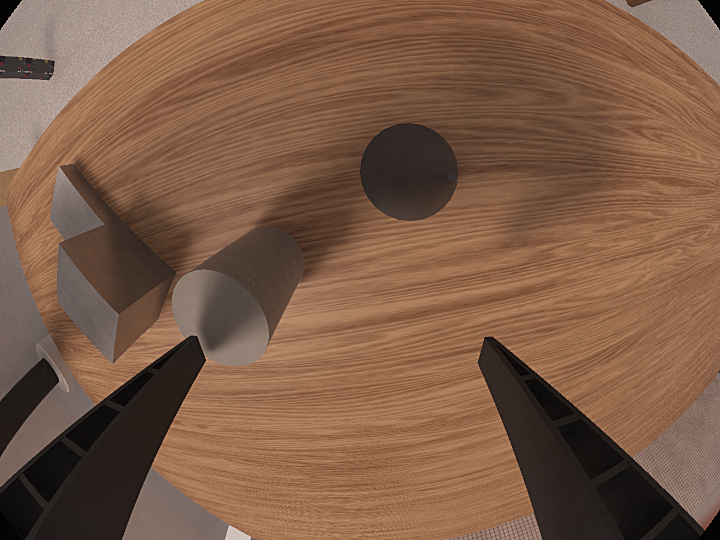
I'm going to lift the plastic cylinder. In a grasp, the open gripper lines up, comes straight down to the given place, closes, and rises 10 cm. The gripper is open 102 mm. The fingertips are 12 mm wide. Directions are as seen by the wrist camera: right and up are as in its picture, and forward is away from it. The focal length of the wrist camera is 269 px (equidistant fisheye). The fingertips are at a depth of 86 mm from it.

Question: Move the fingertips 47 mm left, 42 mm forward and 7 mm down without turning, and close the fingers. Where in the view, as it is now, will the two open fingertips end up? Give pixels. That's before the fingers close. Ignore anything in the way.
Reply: [176, 333] and [350, 343]

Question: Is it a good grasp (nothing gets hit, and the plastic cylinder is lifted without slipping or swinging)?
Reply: No

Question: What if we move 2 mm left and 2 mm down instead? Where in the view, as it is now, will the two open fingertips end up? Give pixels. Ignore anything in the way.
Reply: [198, 352] and [476, 355]

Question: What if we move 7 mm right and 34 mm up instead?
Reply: [213, 257] and [502, 253]

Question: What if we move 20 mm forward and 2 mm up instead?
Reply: [225, 331] and [461, 331]

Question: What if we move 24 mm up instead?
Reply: [197, 285] and [483, 283]

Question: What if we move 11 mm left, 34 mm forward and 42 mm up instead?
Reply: [217, 245] and [429, 240]

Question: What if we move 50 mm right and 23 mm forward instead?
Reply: [337, 341] and [548, 327]
